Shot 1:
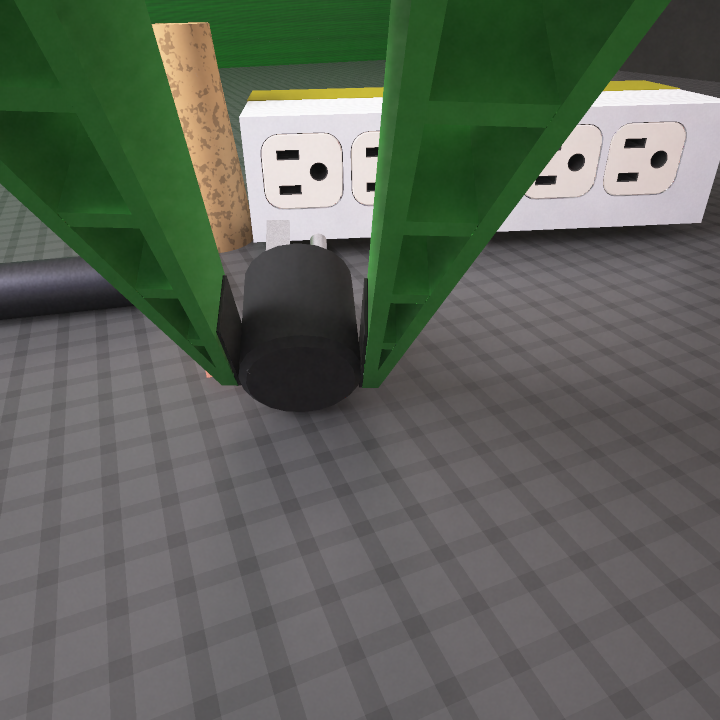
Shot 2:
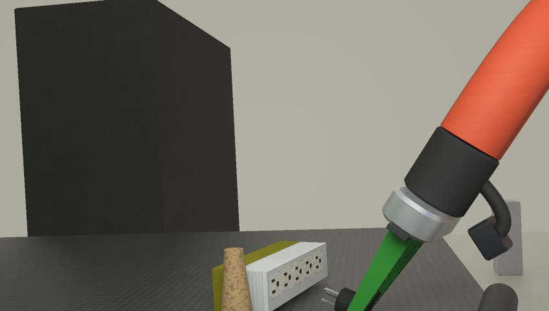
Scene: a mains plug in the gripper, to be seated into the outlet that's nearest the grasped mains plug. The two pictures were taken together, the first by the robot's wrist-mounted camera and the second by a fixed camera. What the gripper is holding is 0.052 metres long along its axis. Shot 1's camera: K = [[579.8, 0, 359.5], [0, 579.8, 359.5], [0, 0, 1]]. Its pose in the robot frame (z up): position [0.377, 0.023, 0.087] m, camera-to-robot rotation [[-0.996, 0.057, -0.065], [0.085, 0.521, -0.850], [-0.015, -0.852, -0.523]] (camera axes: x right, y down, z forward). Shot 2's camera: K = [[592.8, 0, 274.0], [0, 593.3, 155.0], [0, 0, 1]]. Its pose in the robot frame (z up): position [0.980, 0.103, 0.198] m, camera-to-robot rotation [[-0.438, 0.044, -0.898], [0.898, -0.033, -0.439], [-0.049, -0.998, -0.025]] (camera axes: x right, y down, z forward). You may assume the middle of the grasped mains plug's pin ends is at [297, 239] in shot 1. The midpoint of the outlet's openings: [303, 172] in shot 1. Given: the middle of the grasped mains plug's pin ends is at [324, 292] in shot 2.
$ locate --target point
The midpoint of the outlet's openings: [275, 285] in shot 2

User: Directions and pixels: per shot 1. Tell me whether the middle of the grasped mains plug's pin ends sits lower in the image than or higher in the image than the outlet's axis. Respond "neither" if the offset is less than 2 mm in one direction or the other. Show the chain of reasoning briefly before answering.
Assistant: Tip at [297, 239], outlet at [303, 172]
Gap along the axis ≈ 60.4 mm
Pushed straight in, it lands at [298, 184]
Its miss has a component of 11.6 px toward the bottom of the picture
Scale that way ≈ 2.73 px/mm
Offset = 11.6 / 2.73 = 4.2 mm
Answer: Lower
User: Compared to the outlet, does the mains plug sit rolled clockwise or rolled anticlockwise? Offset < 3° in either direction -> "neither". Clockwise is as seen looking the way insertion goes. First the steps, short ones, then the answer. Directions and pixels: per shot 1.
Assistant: Across its tip, its midline runs from [268, 239] to [326, 239]
Matched to the outlet, that would run from [268, 240] to [326, 238]
So it's rolled about 2° clockwise
Answer: neither
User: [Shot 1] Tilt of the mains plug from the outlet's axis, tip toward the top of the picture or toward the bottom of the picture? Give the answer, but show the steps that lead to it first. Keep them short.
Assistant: Tip at [297, 239]
50 mm back along its center line: [301, 376]
If it were straight, that would be at [296, 320]
The difference has a component of 62.3 px toward the bottom of the picture
At about 3.88 px/mm, that's 62.3 / 3.88 = 16.1 mm
Its back end leans asin(16.1 / 50) = 19° that way, so its tip points toward the top of the picture
Answer: Up
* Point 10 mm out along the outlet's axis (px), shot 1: [303, 179]
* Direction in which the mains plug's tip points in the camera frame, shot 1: [-0.08, -0.77, 0.64]
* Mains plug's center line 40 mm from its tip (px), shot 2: [358, 307]
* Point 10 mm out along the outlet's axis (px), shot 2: [283, 285]
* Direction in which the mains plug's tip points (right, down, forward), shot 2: [-0.87, -0.29, 0.41]
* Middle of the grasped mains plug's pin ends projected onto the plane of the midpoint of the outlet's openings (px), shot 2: [275, 289]
